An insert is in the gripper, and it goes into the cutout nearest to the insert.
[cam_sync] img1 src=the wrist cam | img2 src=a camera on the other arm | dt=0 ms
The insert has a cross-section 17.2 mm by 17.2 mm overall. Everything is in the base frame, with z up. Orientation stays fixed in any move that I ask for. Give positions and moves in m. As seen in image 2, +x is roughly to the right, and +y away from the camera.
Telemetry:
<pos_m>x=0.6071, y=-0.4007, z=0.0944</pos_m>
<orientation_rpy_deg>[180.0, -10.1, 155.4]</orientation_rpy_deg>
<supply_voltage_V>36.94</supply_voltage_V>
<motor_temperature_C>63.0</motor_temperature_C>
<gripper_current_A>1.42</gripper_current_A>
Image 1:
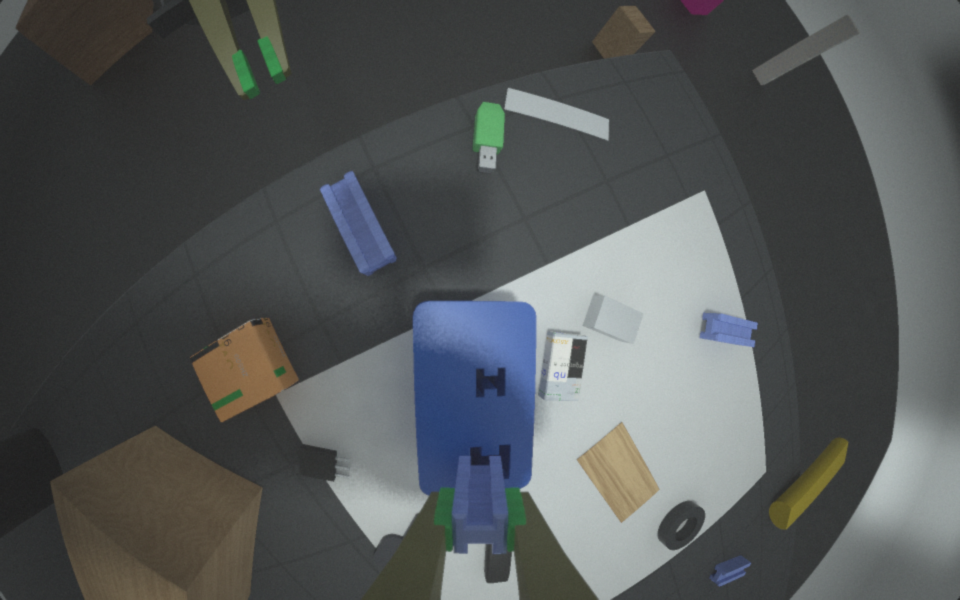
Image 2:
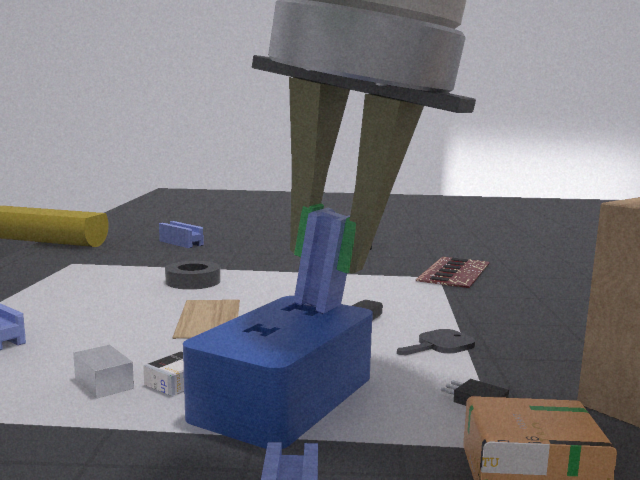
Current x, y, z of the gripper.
x=0.6071, y=-0.4007, z=0.0944

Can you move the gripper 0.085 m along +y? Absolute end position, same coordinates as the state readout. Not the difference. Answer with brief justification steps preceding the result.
Now at x=0.6071, y=-0.4007, z=0.0944
Move by x=0.0000, y=0.0850, z=0.0000
x: 0.6071 + 0.0000 = 0.6071
y: -0.4007 + 0.0850 = -0.3157
z: 0.0944 + 0.0000 = 0.0944
Answer: x=0.6071, y=-0.3157, z=0.0944
